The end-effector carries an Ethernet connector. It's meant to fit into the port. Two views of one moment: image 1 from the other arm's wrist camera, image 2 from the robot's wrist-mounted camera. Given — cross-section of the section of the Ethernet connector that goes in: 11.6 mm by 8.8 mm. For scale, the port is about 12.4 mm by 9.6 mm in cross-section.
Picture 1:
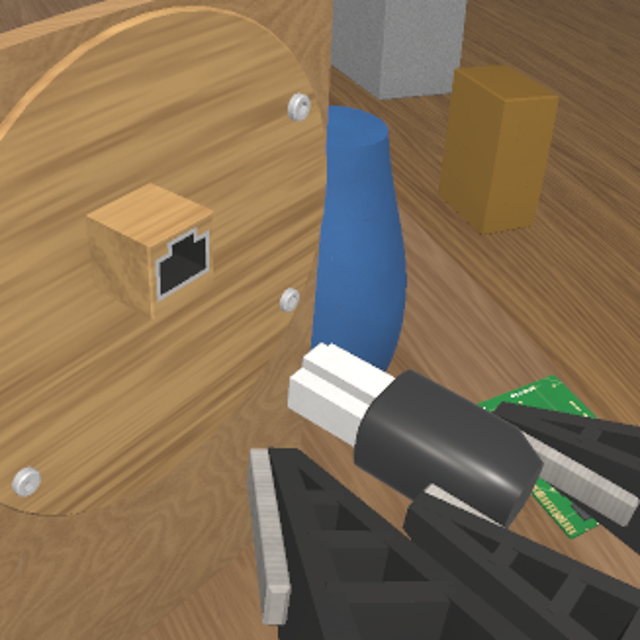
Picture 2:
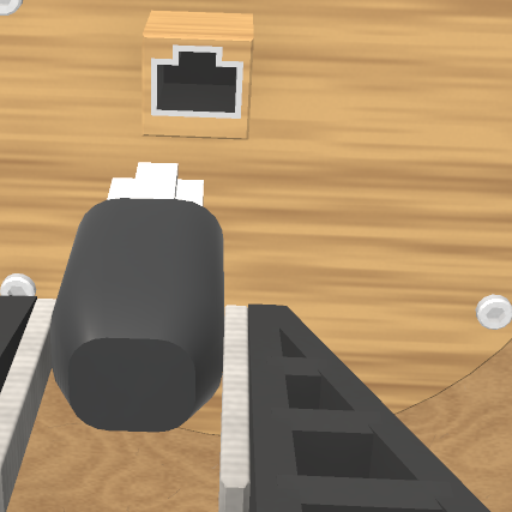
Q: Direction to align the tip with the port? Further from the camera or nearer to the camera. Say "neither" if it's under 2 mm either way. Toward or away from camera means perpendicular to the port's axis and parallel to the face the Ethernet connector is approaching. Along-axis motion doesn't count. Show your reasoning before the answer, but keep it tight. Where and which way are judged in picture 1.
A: Picture 1: tip at (308, 374), port at (183, 265)
Picture 2: tip at (158, 201), port at (196, 88)
Let g be the gap along the axis, d the offset away from picture 1's camera, and s the offset downward in picture 1
s ≈ 6.4 mm
In picture 1 it looks 27.0 mm out along the axis: 0.81 g + 0.59 d - 0.02 s = 27.0
In picture 2 it looks -2.9 mm across the axis (right is positive): 0.78 d - 0.62 s = -2.9
Solving: g = 32.5 mm, d = 1.4 mm
=> neither
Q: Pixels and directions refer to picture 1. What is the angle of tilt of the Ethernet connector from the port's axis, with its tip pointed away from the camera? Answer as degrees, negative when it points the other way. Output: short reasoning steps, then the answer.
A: Tip at (308, 374)
30 mm back along its center line: (460, 461)
If it were straight, that would be at (459, 461)
The difference has a component of 1.0 px further from the camera
At about 1.43 px/mm, that's 1.0 / 1.43 = 0.7 mm
Its rear end leans asin(0.7 / 30) = 1° that way, so its tip points nearer to the camera
=> -1
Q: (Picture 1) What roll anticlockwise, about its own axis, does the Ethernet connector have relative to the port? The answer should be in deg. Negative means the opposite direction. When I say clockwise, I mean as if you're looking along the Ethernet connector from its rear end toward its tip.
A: 1
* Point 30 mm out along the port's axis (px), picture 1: (311, 332)
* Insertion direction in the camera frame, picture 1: [-0.69, -0.45, 0.57]
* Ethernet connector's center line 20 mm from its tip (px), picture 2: (147, 275)
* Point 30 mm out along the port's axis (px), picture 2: (187, 155)
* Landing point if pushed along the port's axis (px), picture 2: (173, 121)
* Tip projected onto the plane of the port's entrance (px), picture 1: (171, 297)
